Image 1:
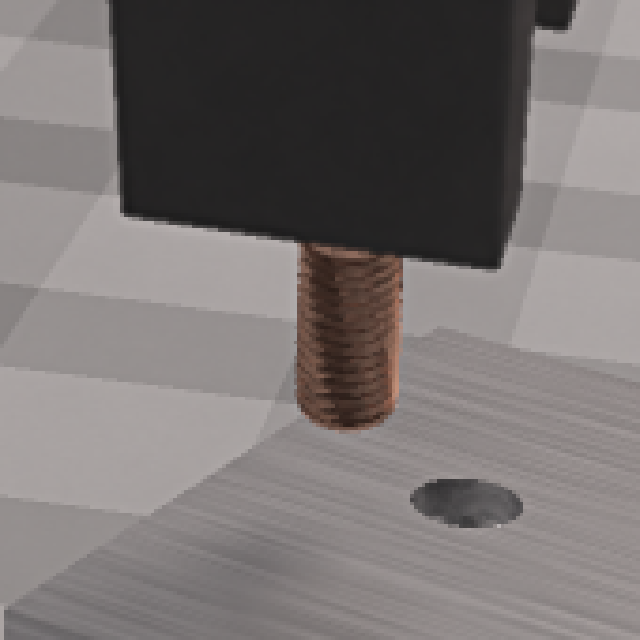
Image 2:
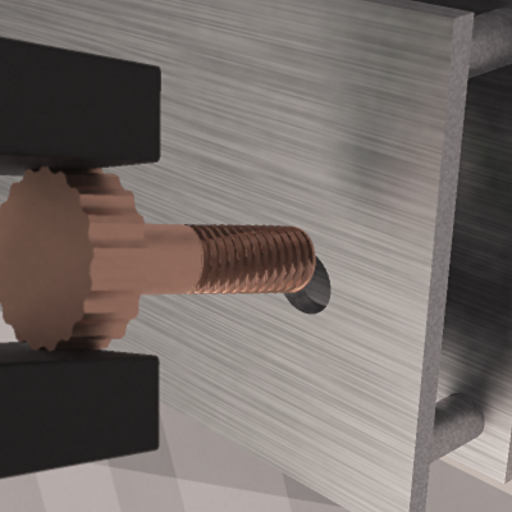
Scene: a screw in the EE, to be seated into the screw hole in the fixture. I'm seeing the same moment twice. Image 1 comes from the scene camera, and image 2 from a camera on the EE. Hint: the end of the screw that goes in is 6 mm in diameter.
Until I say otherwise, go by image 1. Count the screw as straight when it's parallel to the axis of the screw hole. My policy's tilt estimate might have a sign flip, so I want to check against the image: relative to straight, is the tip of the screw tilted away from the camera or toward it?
The tip is tilted away from the camera.
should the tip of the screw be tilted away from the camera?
no
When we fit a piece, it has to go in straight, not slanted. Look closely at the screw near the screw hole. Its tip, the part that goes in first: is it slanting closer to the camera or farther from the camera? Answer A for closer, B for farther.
B
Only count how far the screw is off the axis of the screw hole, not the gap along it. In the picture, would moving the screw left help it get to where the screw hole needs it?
No
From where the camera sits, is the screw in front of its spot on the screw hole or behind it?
in front
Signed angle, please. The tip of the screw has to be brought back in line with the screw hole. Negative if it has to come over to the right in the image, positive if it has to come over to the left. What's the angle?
2°
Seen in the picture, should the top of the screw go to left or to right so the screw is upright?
right
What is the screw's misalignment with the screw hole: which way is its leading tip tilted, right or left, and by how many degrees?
Right, 2 degrees
